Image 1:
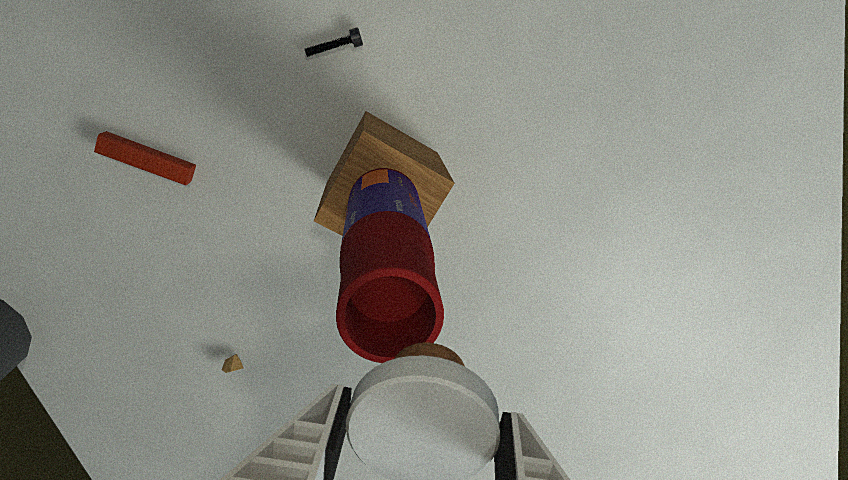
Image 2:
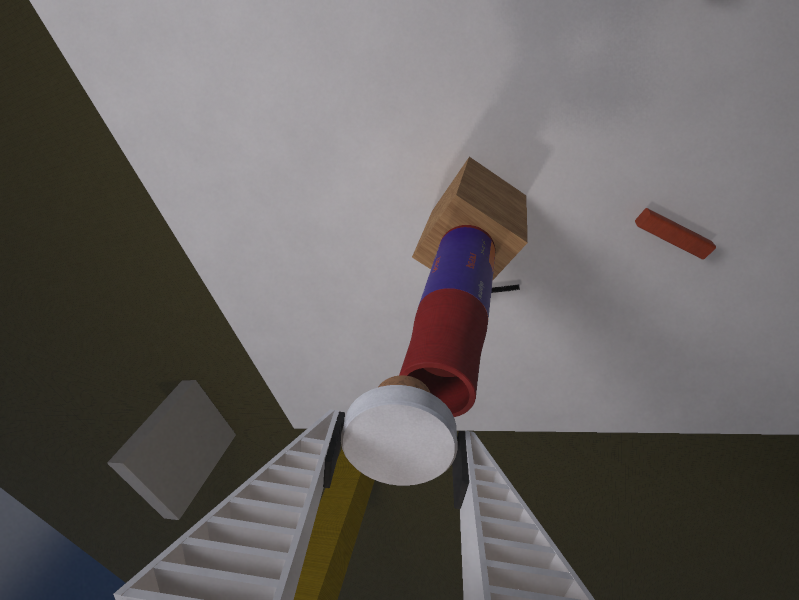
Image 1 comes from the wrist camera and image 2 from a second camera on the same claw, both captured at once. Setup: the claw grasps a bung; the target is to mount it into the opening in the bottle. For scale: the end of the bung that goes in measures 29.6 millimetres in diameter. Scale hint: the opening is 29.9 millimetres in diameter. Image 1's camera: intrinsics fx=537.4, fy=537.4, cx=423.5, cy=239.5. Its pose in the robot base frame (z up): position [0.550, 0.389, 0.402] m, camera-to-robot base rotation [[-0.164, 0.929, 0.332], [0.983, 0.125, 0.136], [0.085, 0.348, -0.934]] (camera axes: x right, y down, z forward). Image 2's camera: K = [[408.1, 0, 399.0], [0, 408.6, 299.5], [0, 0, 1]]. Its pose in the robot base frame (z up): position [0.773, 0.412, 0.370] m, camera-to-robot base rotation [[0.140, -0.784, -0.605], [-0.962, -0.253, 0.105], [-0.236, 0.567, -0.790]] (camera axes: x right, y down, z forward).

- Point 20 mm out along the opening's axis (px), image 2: (427, 429)
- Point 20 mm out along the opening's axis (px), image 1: (392, 351)
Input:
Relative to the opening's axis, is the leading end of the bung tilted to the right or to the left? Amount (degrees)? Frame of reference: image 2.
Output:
8° left
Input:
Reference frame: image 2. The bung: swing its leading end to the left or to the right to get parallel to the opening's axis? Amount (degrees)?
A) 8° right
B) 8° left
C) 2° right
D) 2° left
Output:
A
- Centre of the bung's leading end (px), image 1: (428, 372)
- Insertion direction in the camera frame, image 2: [0.24, -0.57, 0.79]
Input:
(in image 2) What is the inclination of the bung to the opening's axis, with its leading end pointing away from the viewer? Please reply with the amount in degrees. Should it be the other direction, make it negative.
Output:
+9
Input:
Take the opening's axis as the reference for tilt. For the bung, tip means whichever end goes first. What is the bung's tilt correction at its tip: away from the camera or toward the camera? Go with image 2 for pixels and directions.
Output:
The tip needs 9° toward the camera.
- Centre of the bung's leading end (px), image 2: (403, 398)
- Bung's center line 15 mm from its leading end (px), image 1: (424, 408)
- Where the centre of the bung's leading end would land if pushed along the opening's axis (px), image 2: (411, 370)
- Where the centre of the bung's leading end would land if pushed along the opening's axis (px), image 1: (424, 345)
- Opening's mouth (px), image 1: (390, 317)
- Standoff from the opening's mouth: 16 mm
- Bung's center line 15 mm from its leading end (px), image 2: (400, 425)
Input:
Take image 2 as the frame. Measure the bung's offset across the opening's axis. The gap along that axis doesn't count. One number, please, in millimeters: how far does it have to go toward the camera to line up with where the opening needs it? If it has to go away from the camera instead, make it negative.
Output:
-9 mm
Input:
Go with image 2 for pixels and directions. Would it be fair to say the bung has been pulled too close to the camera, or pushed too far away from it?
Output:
pulled
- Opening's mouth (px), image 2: (435, 392)
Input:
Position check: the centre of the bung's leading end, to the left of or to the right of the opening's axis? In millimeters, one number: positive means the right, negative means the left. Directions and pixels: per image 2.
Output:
-13
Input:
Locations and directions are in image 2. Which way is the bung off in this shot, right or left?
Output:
It's off to the left.
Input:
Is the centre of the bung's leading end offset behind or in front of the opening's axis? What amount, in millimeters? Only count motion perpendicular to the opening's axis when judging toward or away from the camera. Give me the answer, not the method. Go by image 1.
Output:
12 mm behind
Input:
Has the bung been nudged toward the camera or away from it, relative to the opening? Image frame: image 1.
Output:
Away from it
